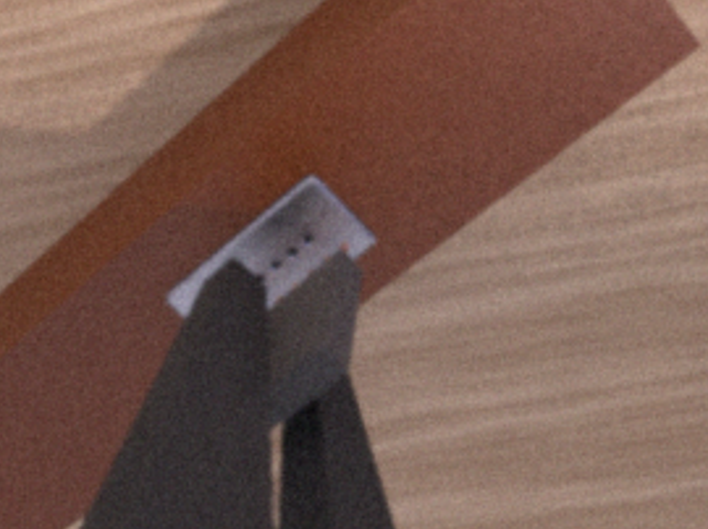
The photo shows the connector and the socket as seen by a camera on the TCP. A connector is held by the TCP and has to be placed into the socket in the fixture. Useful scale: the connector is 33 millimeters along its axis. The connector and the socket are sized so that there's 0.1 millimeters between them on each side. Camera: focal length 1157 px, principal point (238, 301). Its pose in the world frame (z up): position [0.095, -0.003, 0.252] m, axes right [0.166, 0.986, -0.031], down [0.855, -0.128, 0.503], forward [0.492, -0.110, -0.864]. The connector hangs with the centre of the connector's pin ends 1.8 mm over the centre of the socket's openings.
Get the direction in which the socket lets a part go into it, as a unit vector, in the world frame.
[0.00, 0.00, -1.00]
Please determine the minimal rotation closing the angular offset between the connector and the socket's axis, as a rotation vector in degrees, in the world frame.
[-5, 9, 0]
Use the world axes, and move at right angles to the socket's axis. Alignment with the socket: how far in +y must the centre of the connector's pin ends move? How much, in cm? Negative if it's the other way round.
-0.42
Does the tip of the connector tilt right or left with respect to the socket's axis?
right
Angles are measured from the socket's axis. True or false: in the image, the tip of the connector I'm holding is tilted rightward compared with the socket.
True
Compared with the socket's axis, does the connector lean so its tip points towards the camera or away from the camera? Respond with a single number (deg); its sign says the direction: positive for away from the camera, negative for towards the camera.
8
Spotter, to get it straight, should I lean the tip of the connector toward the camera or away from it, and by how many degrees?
Toward the camera, 8°
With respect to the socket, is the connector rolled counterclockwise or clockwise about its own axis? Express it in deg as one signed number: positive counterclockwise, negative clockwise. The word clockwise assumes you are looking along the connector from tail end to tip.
1
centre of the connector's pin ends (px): (304, 279)
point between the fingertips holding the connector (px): (275, 312)
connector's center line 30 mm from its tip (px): (274, 393)
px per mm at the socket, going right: 8.4
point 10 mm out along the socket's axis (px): (267, 315)
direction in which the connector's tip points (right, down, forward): [0.15, -0.37, 0.92]
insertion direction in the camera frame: [0.03, -0.50, 0.86]
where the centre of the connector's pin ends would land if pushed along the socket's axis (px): (304, 272)
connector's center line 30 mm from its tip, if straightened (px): (310, 432)
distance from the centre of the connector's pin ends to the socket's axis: 0.42 cm
